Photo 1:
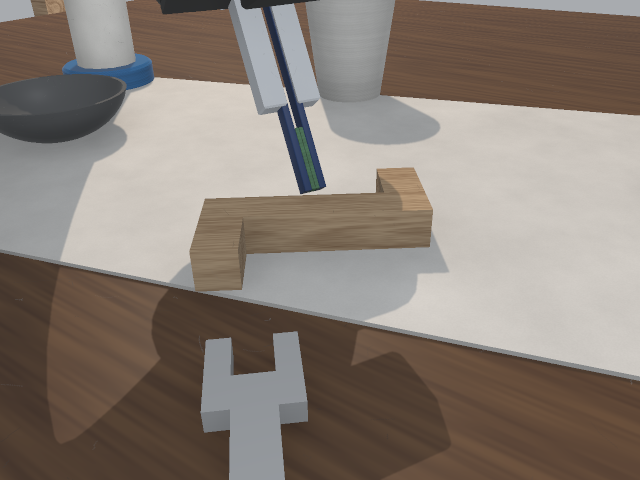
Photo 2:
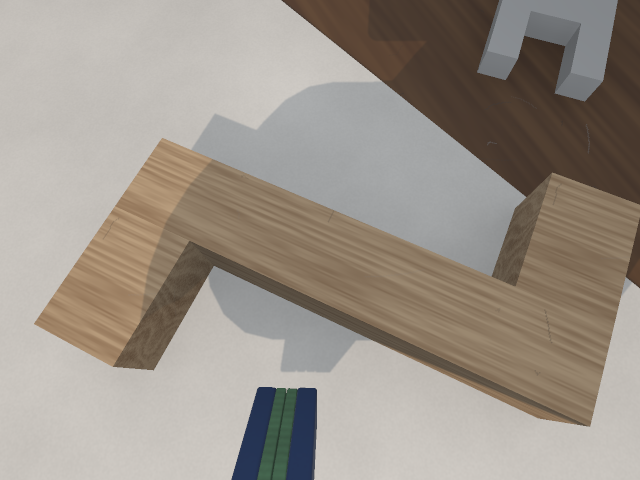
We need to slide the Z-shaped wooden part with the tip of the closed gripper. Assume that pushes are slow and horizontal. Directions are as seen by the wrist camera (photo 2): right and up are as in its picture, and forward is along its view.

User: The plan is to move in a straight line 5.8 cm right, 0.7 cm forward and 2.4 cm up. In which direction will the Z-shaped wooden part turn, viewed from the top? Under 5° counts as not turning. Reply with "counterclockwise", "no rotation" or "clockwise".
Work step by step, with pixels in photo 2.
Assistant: The push goes from (287, 404) to (523, 298).
In photo 2, it goes mostly right.
The center of mass is at (345, 274).
The push's line passes below the center of mass.
Pushing right, below the center of mass, turns it counterclockwise.
Answer: counterclockwise

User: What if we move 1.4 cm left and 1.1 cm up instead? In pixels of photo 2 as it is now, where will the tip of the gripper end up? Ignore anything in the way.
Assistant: (225, 359)
